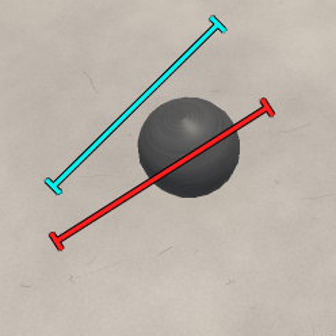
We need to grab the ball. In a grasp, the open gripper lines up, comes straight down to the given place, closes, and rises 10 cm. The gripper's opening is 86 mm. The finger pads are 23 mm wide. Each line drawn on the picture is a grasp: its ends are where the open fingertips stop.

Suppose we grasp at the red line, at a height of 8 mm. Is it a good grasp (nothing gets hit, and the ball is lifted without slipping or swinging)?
Yes.
